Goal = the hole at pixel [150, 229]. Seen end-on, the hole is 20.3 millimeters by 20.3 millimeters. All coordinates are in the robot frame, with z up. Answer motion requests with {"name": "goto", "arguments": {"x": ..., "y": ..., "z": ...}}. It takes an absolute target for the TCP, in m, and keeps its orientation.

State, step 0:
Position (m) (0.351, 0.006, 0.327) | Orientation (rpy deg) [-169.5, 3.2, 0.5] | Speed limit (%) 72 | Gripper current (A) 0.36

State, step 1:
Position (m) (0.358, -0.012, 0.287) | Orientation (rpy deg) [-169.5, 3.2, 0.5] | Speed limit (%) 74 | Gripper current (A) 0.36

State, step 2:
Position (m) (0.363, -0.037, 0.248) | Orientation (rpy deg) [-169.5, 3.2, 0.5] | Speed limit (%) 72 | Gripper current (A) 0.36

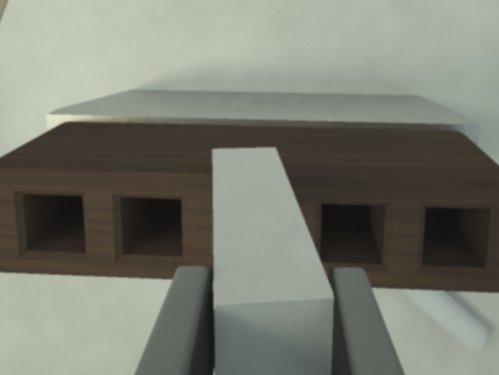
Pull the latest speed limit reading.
72%
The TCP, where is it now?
(0.363, -0.037, 0.248)
